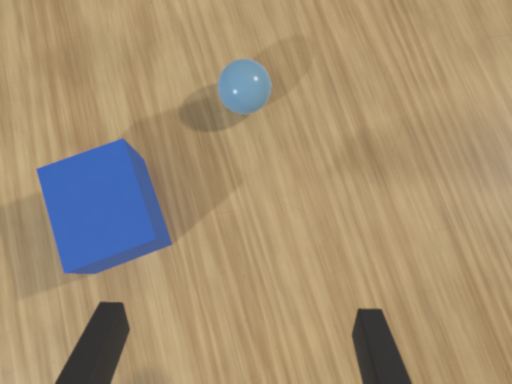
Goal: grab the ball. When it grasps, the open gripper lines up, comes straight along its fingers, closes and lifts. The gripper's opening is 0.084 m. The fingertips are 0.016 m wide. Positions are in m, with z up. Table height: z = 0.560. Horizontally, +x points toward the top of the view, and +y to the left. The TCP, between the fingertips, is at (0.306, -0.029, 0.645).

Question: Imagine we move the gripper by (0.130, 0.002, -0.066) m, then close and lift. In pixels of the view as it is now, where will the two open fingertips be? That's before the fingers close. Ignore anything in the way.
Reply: (175, 83) and (311, 86)

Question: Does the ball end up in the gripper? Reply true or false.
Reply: true
